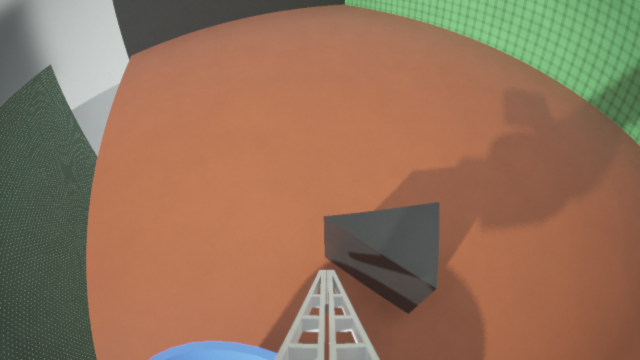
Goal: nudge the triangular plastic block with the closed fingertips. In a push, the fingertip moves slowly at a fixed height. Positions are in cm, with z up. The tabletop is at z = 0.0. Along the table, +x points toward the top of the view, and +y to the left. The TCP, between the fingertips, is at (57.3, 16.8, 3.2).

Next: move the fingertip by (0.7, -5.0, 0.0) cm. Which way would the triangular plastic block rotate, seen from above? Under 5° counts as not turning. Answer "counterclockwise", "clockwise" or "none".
counterclockwise

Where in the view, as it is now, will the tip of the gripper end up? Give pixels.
(427, 255)

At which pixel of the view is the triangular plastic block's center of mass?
(391, 254)

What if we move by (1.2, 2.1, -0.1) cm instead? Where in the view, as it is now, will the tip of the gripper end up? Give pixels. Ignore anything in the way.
(282, 252)

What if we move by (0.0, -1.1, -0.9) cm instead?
(350, 280)

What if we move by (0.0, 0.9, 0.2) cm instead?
(306, 272)

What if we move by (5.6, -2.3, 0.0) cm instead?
(364, 182)

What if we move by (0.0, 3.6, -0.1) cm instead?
(250, 273)

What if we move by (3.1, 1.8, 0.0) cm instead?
(290, 218)

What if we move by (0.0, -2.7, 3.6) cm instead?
(405, 229)
